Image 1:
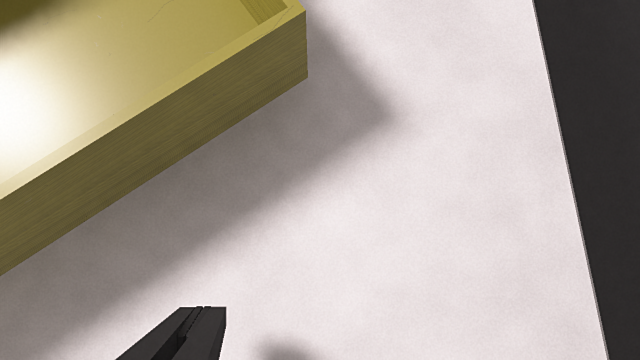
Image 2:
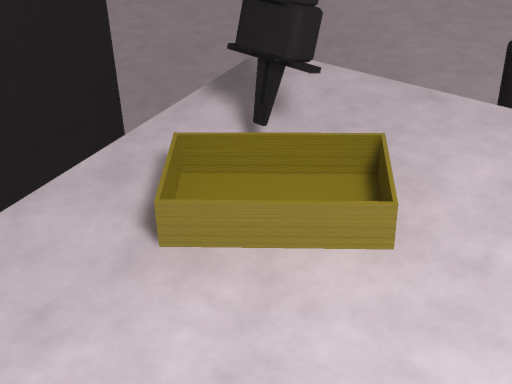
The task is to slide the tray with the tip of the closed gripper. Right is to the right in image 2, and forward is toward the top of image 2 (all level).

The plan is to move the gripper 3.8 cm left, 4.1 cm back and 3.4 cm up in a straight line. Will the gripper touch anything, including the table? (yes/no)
no
